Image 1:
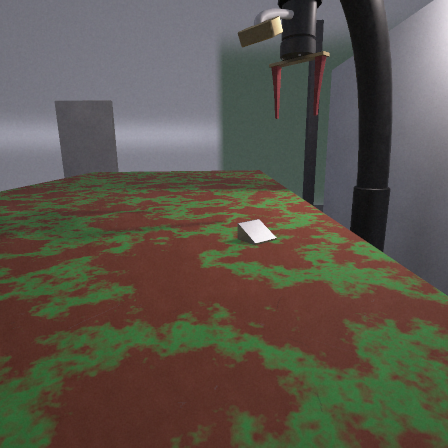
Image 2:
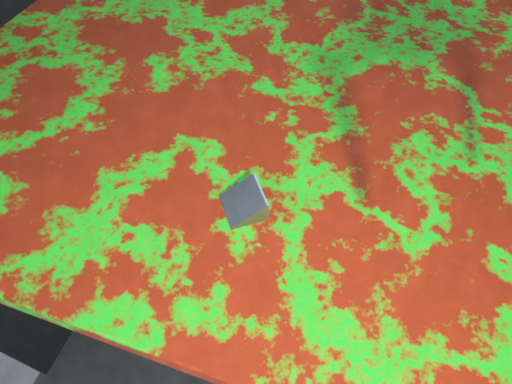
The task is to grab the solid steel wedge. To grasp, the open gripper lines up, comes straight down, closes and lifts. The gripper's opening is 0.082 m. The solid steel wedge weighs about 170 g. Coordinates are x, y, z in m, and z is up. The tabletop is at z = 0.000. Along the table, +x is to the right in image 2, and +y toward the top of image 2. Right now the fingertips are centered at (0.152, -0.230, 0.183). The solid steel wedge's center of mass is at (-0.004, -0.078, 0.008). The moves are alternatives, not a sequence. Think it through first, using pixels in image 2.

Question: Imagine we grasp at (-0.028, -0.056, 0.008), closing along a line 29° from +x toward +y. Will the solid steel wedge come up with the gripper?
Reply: Open fingertips: (187, 200) and (260, 169)
Their height above the table: 0.008 m
Way in: clear.
Between the pads: nothing. They close 0.005 m to the side of it.
Answer: No

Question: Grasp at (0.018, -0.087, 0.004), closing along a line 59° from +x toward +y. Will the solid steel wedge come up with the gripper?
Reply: Open fingertips: (248, 244) and (289, 183)
Their height above the table: 0.004 m
Way in: clear.
The fingers overlap it by 0.020 m from their tips.
They meet a corner or a slope.
That's too steep for friction to hold.
Answer: No
